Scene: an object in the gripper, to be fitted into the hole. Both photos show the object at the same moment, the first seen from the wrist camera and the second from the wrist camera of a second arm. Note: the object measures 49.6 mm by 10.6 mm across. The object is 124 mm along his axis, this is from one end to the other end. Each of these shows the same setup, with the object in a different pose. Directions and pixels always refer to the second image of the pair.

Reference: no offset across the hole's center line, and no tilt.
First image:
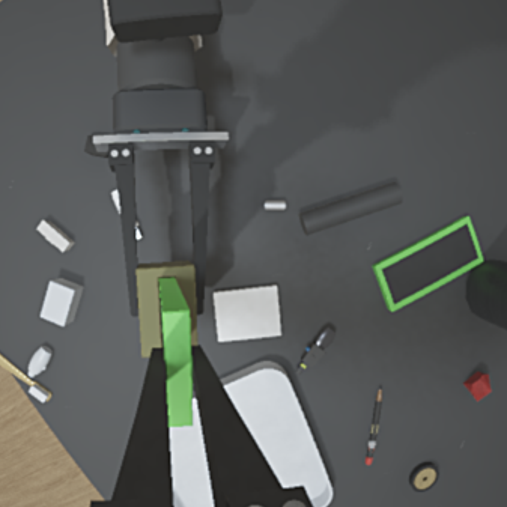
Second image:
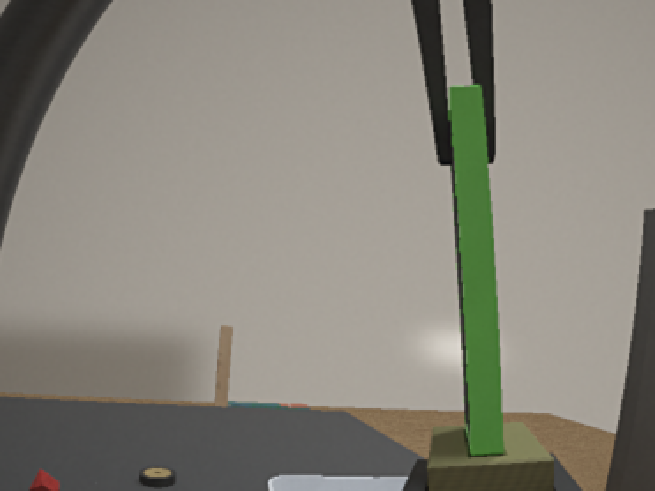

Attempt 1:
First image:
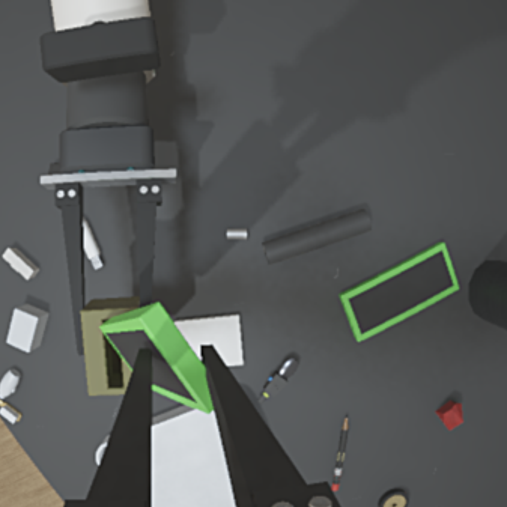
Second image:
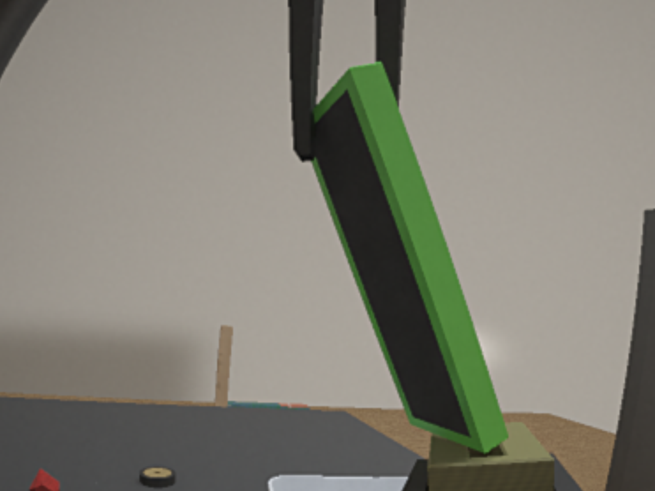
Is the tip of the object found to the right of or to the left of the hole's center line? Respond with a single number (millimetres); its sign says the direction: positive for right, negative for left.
-10
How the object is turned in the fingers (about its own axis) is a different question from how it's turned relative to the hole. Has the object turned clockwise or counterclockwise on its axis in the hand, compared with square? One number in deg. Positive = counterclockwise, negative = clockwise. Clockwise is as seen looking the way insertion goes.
34
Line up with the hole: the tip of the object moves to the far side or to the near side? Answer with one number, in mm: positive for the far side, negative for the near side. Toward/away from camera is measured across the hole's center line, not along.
4
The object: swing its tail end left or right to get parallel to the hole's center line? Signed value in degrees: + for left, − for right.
-15

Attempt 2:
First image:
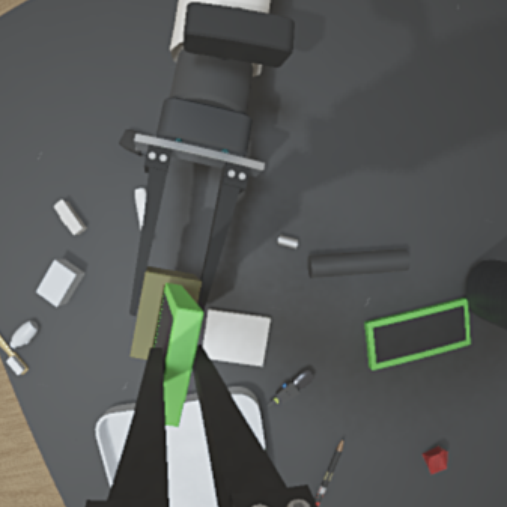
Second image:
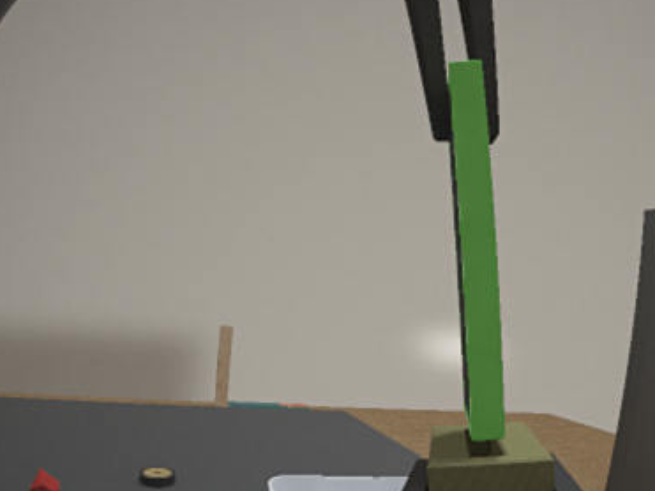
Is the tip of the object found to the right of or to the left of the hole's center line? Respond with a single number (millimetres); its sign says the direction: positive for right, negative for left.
0
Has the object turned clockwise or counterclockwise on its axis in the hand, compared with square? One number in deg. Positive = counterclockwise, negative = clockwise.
-13
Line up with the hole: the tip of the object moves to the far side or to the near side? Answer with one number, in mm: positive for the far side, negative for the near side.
3
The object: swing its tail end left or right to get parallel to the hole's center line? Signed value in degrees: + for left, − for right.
0

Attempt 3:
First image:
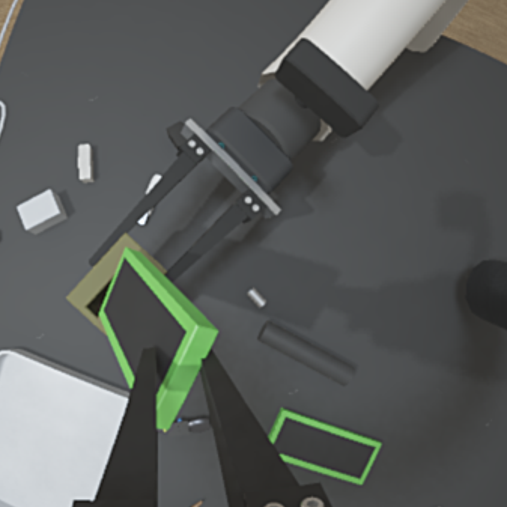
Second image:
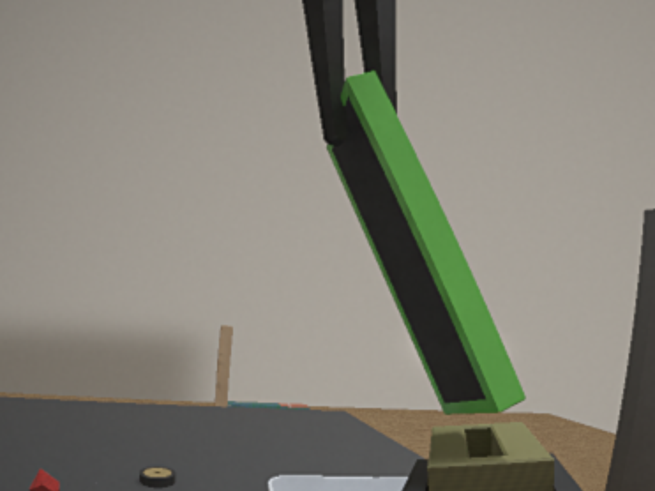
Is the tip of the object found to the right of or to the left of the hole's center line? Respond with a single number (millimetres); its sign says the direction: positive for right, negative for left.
0
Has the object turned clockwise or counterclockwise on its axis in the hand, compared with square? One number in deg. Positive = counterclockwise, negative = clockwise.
-27
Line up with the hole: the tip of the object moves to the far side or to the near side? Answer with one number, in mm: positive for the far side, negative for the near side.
4
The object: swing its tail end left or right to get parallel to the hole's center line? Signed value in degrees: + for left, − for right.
-21

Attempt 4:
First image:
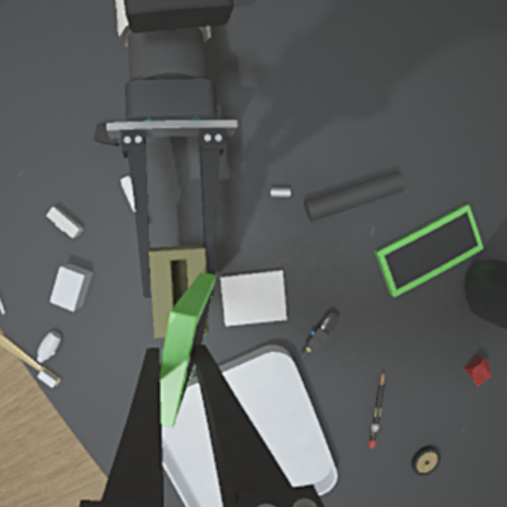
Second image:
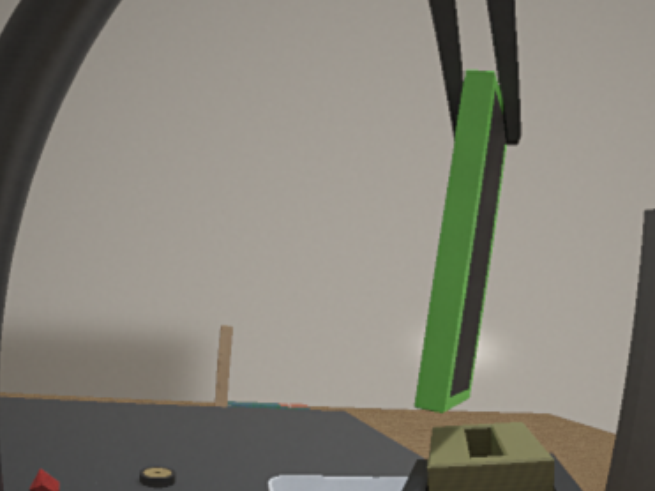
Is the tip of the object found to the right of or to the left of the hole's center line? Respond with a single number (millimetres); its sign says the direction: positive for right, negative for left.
-13
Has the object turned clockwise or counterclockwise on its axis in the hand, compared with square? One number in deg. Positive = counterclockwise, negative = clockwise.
-13
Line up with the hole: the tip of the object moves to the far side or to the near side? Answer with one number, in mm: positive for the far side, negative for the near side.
-8
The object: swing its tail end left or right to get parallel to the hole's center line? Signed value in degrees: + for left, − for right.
12
